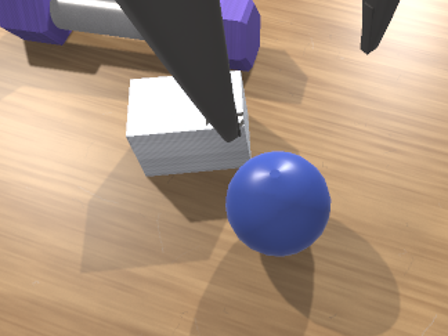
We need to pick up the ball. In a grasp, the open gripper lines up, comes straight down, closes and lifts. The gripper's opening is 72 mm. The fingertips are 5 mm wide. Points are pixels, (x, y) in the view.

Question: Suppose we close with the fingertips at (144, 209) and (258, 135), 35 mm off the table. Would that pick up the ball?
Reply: No.
